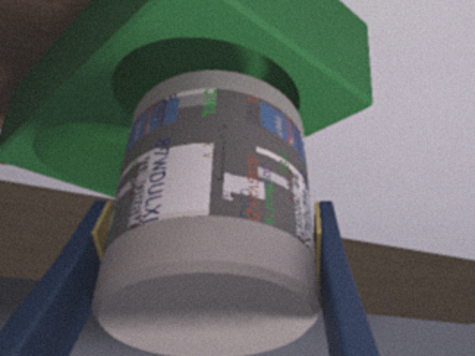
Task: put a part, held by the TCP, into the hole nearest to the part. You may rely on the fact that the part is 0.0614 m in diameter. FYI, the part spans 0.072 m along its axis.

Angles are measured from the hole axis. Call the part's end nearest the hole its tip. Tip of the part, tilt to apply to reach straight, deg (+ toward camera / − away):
13.8°
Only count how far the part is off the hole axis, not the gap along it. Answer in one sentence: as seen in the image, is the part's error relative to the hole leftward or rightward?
Its error is rightward.
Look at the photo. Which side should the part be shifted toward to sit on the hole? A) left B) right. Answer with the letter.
A
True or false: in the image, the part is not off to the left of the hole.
True
